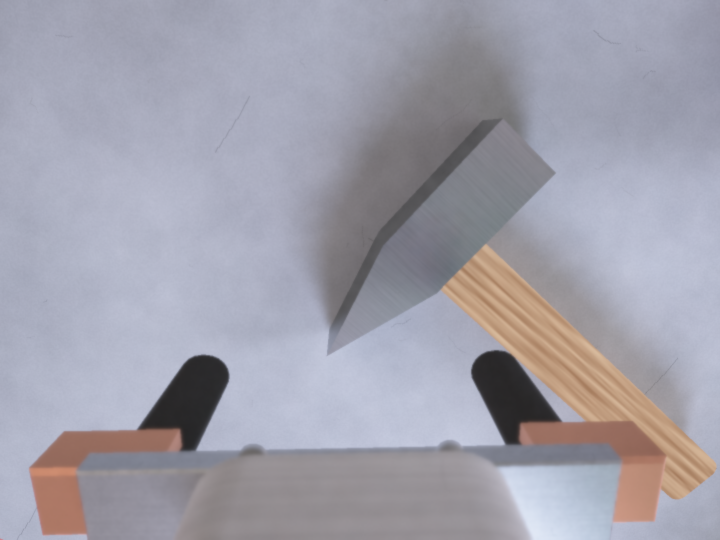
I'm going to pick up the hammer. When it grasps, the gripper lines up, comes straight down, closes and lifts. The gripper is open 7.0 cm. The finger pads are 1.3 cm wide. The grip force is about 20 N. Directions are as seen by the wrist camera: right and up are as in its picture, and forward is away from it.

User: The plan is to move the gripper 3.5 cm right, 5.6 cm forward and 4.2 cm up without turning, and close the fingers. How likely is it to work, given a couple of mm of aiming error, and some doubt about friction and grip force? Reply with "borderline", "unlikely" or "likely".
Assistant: likely

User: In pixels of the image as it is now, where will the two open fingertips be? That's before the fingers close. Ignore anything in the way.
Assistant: (352, 241) and (526, 239)

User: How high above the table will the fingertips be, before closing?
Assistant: 0.9 cm
